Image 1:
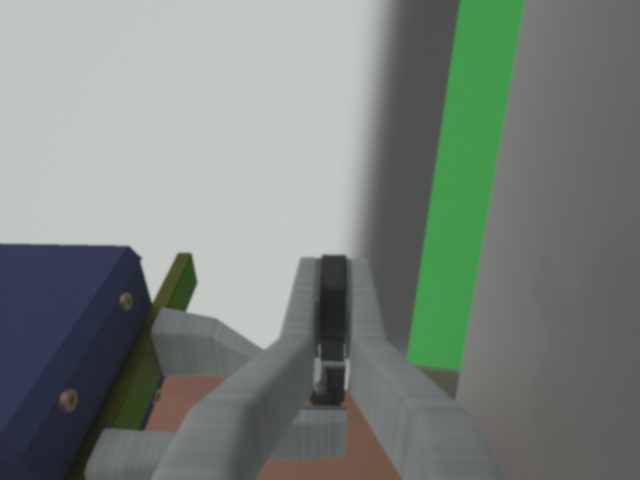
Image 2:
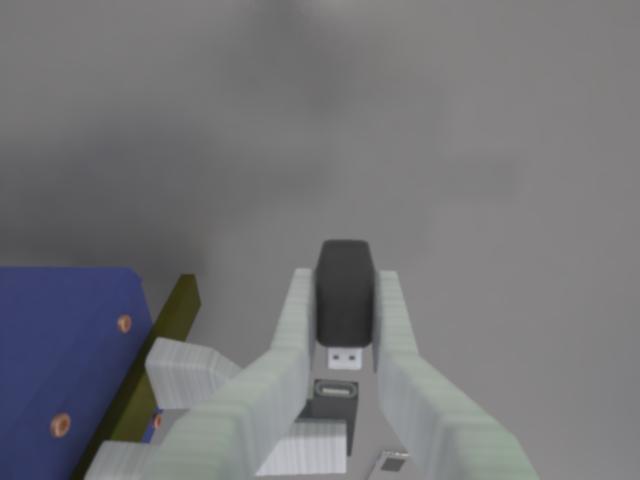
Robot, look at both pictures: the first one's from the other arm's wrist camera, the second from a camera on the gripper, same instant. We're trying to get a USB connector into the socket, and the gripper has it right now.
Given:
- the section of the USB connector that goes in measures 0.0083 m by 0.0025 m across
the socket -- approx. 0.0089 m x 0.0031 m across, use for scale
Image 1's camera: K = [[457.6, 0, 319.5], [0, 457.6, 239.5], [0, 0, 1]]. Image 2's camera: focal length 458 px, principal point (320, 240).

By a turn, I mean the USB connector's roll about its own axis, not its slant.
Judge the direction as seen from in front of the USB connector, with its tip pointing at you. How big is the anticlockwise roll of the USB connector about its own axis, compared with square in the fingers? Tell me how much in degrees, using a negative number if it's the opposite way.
0
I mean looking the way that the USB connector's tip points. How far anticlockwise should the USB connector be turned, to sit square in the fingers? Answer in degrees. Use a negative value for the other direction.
0
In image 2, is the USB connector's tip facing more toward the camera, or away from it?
Away
